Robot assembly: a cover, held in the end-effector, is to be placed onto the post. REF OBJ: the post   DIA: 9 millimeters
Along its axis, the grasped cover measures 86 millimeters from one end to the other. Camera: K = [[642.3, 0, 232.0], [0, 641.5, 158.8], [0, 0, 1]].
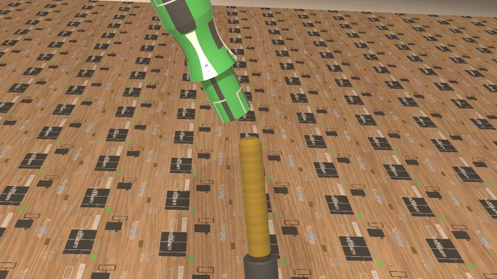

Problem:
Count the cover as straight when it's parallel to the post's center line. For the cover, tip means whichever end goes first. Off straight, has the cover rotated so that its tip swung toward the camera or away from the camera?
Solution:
Away from the camera
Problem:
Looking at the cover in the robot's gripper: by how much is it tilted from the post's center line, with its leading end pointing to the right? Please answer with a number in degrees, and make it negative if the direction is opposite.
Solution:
19
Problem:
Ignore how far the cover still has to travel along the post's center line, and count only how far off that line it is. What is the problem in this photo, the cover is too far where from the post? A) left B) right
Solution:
A
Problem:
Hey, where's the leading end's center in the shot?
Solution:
(235, 113)
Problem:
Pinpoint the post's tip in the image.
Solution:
(249, 138)
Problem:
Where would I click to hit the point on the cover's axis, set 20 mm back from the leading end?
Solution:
(212, 67)
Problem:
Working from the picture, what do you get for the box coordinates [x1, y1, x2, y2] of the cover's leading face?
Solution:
[219, 103, 250, 123]
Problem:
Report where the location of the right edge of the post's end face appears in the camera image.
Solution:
(256, 137)
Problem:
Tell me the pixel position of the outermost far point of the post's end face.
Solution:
(249, 136)
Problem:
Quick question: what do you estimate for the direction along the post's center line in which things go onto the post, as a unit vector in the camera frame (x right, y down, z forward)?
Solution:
[0.09, 0.96, 0.25]
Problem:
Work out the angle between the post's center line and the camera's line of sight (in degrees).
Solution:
77
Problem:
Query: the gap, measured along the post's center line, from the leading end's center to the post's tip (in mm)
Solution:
10.0
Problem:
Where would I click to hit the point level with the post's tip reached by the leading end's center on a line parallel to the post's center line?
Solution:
(237, 138)
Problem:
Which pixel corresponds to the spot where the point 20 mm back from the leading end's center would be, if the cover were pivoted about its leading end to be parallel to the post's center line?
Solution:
(230, 60)
